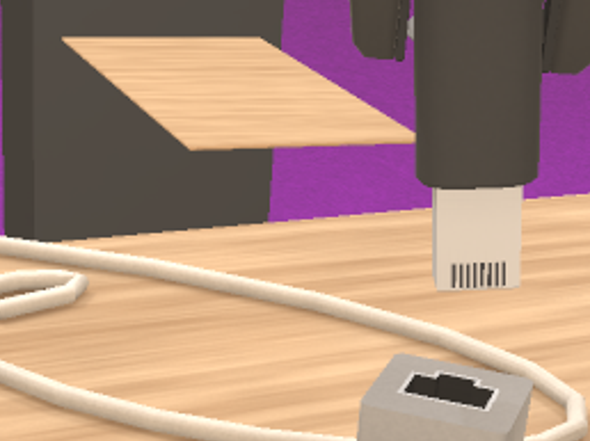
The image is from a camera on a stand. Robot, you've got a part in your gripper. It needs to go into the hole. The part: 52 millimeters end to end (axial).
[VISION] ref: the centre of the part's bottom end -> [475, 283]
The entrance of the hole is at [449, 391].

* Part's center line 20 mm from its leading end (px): [477, 142]
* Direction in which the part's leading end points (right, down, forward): [0.03, 0.89, 0.45]
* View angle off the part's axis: 72 degrees
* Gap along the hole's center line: 16.9 mm
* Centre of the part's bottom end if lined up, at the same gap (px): [464, 282]
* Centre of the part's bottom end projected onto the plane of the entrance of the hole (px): [460, 391]
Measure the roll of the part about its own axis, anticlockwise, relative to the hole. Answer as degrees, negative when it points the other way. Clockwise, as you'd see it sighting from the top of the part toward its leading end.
20
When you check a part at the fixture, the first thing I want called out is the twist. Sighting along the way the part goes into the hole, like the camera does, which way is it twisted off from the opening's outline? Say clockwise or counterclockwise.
counterclockwise
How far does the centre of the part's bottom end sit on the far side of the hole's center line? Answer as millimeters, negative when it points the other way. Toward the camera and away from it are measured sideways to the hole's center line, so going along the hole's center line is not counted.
0.3
